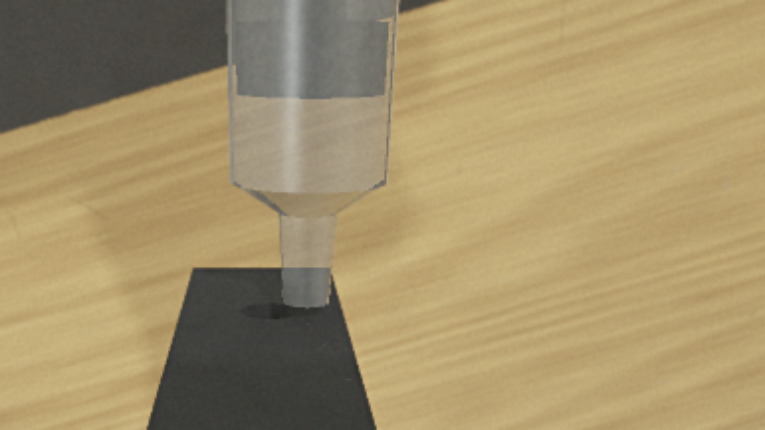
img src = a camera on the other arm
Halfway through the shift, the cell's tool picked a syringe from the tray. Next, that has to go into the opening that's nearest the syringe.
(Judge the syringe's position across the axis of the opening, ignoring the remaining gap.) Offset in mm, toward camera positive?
2.6 mm

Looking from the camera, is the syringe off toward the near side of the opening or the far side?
Near side

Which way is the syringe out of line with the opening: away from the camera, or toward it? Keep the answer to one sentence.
It is out of line toward the camera.

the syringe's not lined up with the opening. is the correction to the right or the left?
to the left
